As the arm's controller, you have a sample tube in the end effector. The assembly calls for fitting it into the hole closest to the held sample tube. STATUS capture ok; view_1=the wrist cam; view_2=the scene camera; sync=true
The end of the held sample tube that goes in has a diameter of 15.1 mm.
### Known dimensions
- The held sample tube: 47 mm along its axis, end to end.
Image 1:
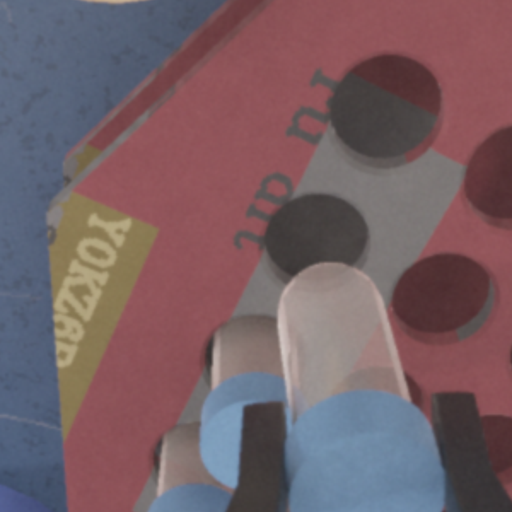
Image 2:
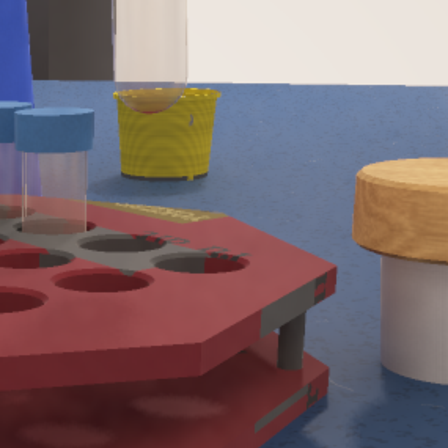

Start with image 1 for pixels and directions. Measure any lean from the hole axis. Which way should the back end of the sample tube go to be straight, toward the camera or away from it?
Toward the camera, by 2°.

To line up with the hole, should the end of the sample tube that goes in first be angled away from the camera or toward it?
away

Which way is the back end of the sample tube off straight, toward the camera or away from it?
Away from the camera, by 2°.

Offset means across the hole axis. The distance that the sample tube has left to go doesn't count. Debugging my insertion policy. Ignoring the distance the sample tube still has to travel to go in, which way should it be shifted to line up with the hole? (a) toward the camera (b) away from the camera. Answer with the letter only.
b

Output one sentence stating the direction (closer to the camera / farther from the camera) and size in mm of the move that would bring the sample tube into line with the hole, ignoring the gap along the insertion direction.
Move it 6.2 mm farther from the camera.

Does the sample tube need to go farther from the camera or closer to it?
Farther from the camera, by 6.2 mm.

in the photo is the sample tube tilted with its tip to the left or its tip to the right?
left

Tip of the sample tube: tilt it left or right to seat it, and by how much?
Right by 2°
